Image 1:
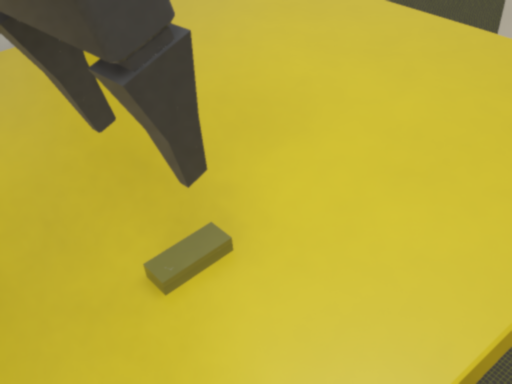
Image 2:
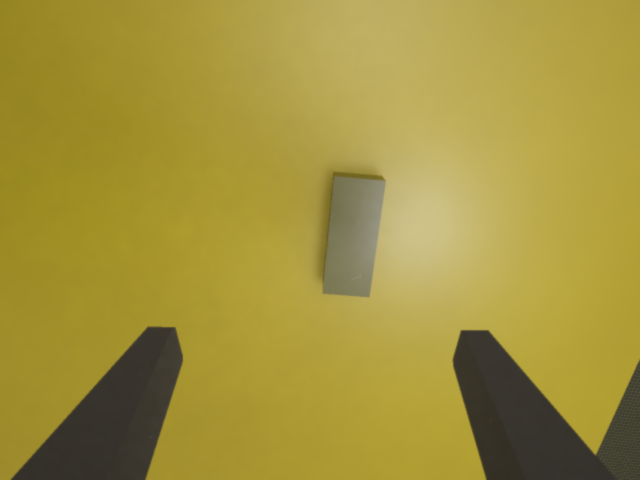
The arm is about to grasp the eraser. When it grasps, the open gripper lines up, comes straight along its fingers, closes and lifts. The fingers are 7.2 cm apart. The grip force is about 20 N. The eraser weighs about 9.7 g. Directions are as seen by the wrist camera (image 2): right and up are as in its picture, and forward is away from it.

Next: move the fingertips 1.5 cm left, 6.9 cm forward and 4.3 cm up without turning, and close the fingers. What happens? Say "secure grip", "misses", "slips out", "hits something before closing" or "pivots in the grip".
hits something before closing

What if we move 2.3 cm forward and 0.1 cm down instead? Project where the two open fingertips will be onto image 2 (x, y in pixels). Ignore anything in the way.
(204, 328) and (432, 331)

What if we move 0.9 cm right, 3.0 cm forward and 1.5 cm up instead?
(238, 273) and (454, 276)

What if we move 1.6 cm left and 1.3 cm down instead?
(118, 391) and (395, 394)

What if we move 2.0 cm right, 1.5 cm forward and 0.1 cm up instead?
(264, 324) and (508, 327)

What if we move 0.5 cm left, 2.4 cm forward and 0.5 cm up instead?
(189, 307) and (415, 310)
